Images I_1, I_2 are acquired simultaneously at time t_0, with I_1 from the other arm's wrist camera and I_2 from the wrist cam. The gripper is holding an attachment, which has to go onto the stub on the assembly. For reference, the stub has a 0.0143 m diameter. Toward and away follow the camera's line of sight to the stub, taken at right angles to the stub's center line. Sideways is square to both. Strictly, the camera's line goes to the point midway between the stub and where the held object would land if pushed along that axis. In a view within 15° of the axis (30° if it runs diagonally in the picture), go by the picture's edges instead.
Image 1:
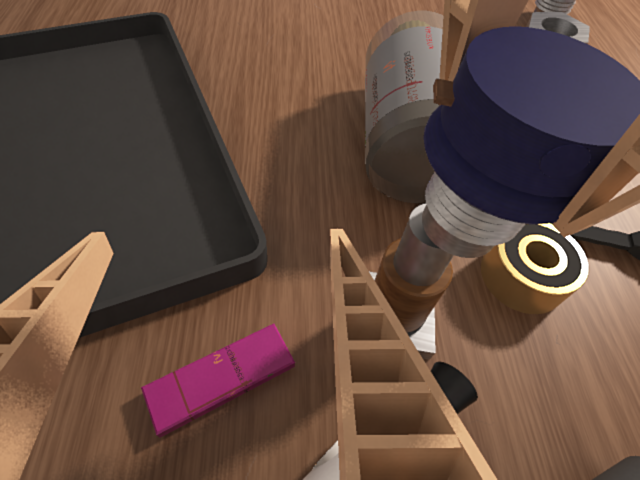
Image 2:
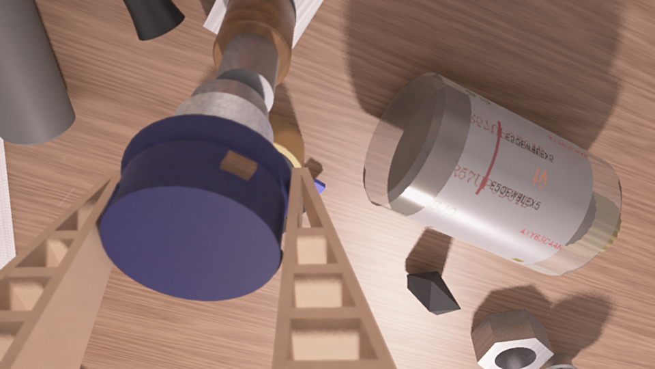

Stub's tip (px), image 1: (437, 225)
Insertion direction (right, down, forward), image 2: [0.00, -0.64, 0.77]

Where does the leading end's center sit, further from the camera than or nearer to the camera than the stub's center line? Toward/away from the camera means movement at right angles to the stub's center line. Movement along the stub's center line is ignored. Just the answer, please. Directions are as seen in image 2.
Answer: Further

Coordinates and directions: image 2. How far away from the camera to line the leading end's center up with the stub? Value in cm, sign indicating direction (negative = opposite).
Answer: -0.4
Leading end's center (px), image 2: (228, 112)
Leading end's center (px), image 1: (458, 226)
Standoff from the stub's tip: 0.2 cm
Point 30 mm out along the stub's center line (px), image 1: (484, 131)
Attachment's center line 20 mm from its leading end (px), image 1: (497, 169)
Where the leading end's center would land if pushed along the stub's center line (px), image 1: (455, 231)
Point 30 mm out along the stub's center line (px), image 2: (223, 178)
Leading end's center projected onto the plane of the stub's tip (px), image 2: (230, 108)
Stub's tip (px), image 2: (242, 96)
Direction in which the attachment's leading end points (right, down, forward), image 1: [-0.12, 0.56, 0.82]

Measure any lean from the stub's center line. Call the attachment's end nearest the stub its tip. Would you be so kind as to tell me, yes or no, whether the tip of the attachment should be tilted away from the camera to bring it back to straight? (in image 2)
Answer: Yes

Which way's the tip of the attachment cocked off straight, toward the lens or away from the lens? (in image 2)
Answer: Toward
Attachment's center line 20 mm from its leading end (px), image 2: (213, 170)

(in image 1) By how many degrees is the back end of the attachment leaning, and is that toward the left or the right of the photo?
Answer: 3°, toward the right.

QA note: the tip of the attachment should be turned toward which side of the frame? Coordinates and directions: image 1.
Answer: Right
